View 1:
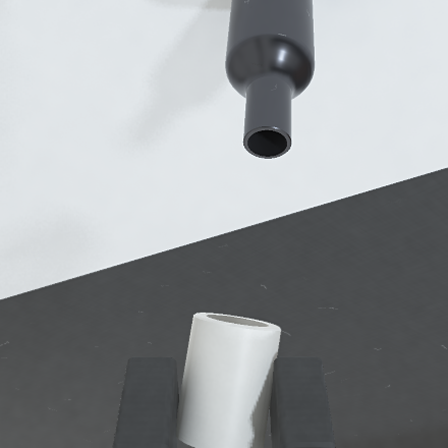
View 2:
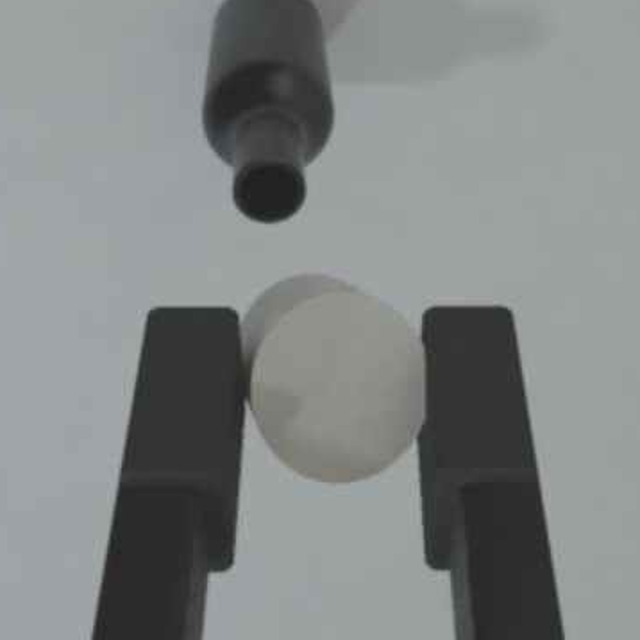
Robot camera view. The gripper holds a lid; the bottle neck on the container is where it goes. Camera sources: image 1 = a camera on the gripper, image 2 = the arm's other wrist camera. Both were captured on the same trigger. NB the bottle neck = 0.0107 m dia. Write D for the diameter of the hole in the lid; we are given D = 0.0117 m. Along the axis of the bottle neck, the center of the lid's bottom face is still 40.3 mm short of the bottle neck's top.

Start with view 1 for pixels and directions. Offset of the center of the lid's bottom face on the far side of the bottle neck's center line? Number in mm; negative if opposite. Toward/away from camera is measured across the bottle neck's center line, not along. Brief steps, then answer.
View 1: leading end at (237, 320), bottle neck at (267, 143)
View 2: leading end at (310, 350), bottle neck at (269, 192)
Let g be the gap along the axis, d the offset away from view 1's camera, and s the offset to the right in view 1
s ≈ -4.3 mm
In view 1 it looks 32.4 mm out along the axis: 0.75 g + 0.66 d + 0.02 s = 32.4
In view 2 it looks 16.9 mm out along the axis: 0.5 g - 0.87 d + 0.02 s = 16.9
Solving: g = 40.2 mm, d = 3.6 mm
=> 3.6
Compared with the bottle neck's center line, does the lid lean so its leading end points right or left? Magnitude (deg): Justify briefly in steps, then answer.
Leading end at (237, 320)
20 mm back along its center line: (219, 432)
If it were straight, that would be at (230, 435)
The difference has a component of 12.8 px left
At about 5.85 px/mm, that's 12.8 / 5.85 = 2.2 mm
Its rear end leans asin(2.2 / 20) = 6° that way, so its leading end points right
=> Right, 6 degrees
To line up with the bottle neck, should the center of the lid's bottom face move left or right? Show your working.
Leading end at (237, 320), bottle neck at (267, 143)
Gap along the axis ≈ 40.3 mm
Pushed straight on, it lands at (247, 153)
Its miss has a component of 19.2 px left
Scale that way ≈ 4.49 px/mm
Offset = 19.2 / 4.49 = 4.3 mm
=> Right
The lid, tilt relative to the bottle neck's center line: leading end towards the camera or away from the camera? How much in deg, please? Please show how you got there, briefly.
If it were straight, the lid would be seen about 66° from end-on
It's seen about 96° from end-on
Its rear end leans 96 - 66 = 30° away from the camera, so its leading end points towards the camera
=> Towards, 30 degrees
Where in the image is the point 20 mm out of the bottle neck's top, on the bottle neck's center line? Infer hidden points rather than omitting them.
(264, 219)
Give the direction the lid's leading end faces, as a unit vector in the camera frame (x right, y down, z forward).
[0.16, -0.98, 0.11]
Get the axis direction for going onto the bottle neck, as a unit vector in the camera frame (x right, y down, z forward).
[0.05, -0.81, 0.58]
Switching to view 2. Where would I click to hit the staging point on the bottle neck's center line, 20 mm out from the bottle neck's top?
(270, 271)
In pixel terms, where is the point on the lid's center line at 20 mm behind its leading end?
(340, 384)
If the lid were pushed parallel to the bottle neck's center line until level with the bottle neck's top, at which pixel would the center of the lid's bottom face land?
(298, 169)
